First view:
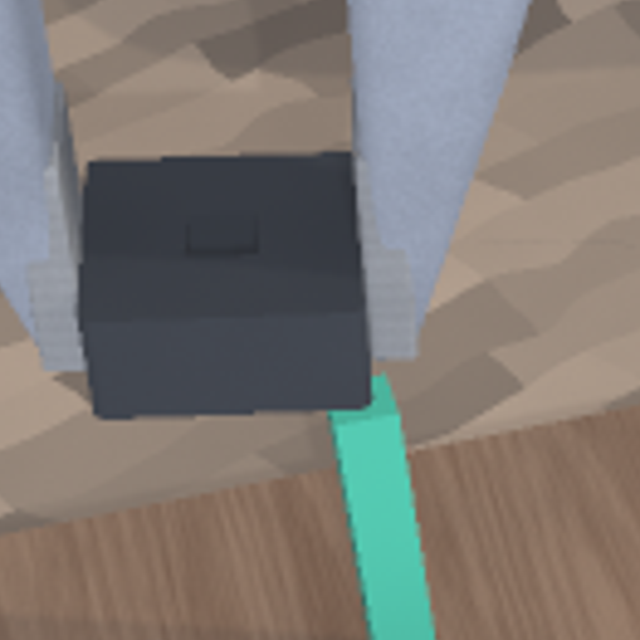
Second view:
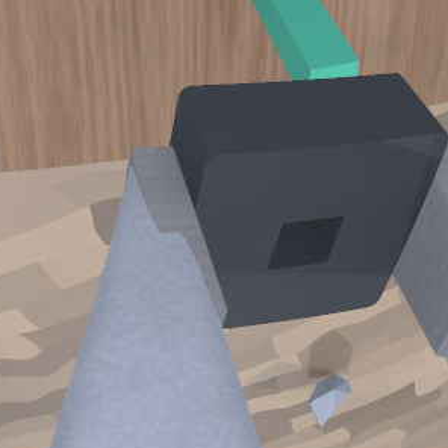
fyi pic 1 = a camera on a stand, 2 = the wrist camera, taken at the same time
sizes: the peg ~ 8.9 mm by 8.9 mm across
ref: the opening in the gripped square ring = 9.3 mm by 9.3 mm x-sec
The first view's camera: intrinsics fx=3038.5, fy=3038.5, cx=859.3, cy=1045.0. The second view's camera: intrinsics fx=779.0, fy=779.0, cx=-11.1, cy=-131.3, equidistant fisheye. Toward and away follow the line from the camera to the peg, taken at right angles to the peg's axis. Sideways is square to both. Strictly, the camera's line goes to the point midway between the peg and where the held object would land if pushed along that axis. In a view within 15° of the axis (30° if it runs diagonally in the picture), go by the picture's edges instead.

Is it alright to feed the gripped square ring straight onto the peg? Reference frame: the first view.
Not yet. Tilt the gripped square ring's tail end 4° left, pivoting on its leading end. Roll it 10° counterclockwise, as seen from its tail end. Move the gripped square ring 14.7 mm right and 3.0 mm away from the camera. Then guide it straight on.

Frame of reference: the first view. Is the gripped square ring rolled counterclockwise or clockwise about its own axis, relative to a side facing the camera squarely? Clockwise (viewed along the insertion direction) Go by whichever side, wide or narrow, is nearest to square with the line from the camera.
Clockwise

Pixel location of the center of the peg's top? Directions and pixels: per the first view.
[360, 400]

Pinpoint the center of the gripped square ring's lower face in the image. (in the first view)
[234, 332]

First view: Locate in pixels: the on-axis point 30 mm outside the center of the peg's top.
[328, 214]

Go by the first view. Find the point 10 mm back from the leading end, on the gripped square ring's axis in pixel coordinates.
[226, 268]

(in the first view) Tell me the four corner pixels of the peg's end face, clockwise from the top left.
[322, 386], [385, 374], [398, 413], [334, 426]

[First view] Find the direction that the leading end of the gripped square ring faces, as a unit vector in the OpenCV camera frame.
[-0.05, 0.65, 0.76]

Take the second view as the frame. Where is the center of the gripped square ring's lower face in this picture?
[273, 174]

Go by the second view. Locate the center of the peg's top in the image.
[333, 87]

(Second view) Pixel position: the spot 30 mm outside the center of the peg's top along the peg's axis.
[397, 206]

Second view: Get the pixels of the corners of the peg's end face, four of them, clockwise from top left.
[310, 70], [359, 61], [354, 102], [307, 112]

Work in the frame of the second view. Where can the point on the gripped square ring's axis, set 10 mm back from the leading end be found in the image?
[294, 218]

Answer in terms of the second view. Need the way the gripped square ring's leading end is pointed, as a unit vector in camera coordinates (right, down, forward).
[-0.02, -0.32, 0.95]

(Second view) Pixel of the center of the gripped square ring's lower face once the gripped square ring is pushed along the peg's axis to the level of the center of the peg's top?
[249, 110]

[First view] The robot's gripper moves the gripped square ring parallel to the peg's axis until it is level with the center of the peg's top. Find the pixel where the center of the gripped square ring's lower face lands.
[255, 430]
